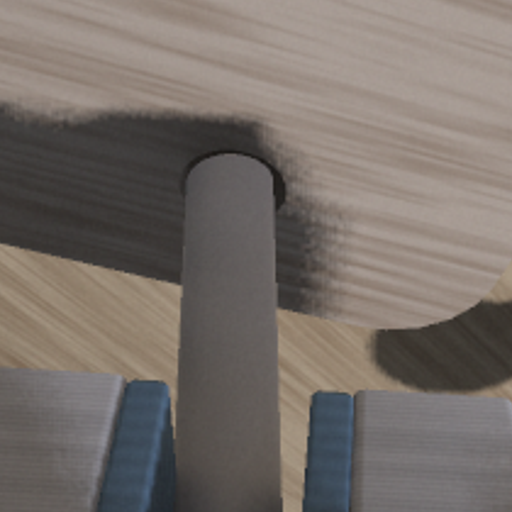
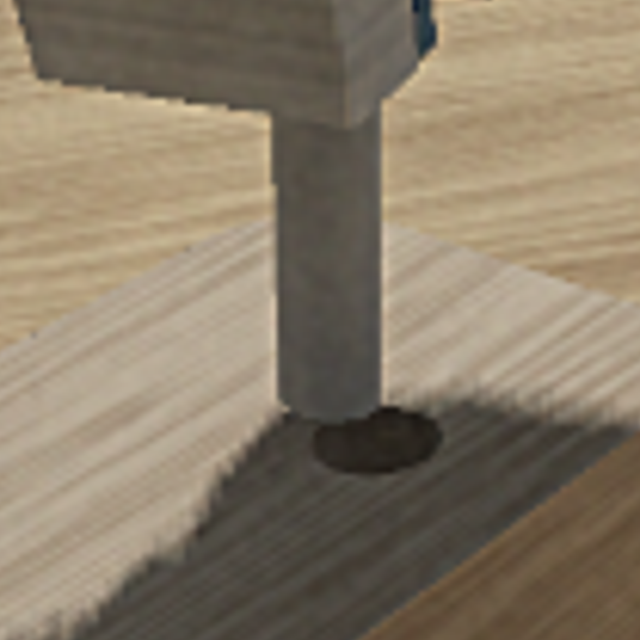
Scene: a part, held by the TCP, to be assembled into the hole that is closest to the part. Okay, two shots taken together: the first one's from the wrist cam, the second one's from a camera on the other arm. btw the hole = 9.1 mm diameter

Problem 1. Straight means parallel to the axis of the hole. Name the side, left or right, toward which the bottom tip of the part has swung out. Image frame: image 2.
left

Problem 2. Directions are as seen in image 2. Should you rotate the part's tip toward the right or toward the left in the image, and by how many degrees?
Toward the right, 6°

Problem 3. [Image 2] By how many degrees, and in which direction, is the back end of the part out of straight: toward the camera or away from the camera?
4°, away from the camera

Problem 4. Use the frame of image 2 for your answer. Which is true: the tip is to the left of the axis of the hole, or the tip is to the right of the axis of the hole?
left

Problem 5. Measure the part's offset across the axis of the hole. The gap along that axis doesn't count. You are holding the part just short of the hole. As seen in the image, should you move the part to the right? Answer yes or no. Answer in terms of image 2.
Yes

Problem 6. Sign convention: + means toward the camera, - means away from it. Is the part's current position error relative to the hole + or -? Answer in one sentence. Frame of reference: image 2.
The error is -.

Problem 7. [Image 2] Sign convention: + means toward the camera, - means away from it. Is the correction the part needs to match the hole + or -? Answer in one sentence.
The correction is +.
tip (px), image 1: [230, 176]
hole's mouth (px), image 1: [232, 188]
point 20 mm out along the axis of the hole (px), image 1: [197, 392]
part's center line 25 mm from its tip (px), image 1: [227, 465]
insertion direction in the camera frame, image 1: [0.01, -0.66, 0.75]
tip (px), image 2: [329, 408]
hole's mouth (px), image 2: [376, 440]
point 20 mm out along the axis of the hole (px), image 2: [345, 162]
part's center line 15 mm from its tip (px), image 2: [326, 194]
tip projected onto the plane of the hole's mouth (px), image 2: [332, 432]
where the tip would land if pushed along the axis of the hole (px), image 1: [233, 160]

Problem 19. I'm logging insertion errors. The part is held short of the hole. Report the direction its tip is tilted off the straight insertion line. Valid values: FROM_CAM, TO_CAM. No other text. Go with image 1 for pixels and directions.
TO_CAM

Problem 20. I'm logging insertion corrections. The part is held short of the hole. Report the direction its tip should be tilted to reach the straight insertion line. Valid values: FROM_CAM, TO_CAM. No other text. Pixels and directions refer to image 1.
FROM_CAM
